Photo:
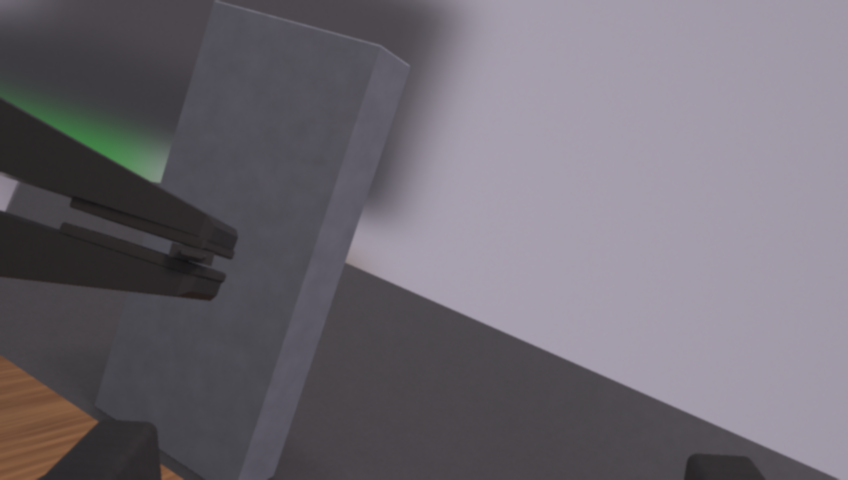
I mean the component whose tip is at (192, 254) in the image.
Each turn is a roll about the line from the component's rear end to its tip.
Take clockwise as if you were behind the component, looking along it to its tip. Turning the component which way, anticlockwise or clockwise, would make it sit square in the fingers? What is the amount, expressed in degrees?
anticlockwise, 4°

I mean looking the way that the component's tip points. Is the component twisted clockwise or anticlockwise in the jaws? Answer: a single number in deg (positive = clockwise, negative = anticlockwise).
4
